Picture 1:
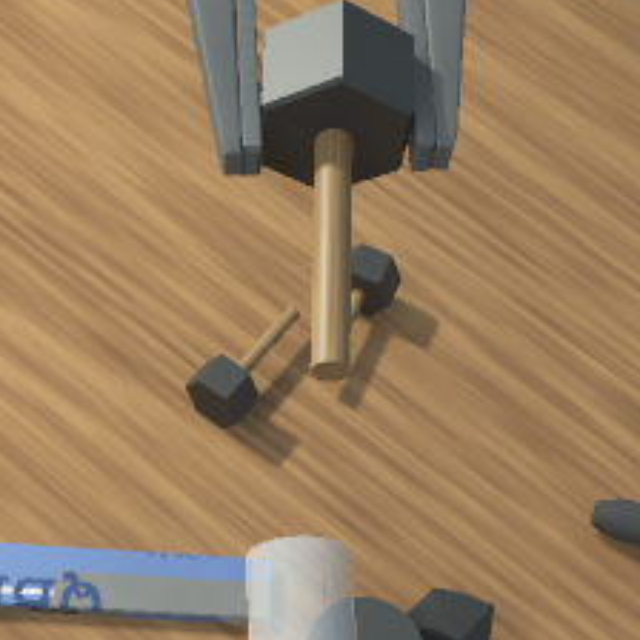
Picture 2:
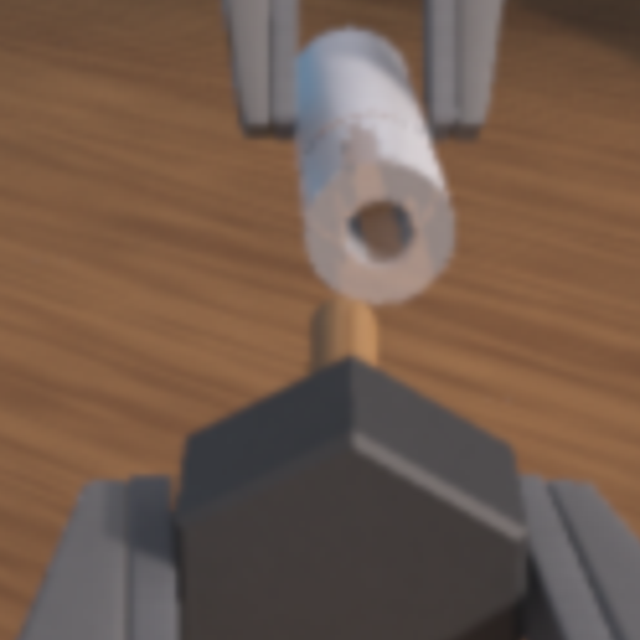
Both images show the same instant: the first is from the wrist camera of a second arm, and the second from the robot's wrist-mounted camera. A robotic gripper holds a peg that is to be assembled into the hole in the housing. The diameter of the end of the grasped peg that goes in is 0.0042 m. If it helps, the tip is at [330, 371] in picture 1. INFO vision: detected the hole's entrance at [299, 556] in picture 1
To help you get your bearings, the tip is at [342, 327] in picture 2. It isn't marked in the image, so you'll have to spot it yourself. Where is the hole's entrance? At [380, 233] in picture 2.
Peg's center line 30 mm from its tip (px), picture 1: [333, 133]
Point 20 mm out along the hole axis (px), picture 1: [295, 377]
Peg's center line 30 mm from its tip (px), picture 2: [345, 531]
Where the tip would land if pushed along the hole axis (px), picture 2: [328, 232]
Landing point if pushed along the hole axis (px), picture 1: [336, 556]
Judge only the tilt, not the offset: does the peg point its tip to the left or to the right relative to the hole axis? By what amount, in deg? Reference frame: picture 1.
Left, 2°
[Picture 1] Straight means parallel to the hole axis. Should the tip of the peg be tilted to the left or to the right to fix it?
The tip should be tilted to the right.
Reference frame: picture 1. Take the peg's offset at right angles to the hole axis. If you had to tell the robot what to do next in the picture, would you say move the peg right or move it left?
I'd say move it left.
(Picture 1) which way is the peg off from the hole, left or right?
right
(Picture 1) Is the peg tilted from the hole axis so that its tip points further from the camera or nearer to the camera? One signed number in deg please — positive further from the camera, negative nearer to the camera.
-1
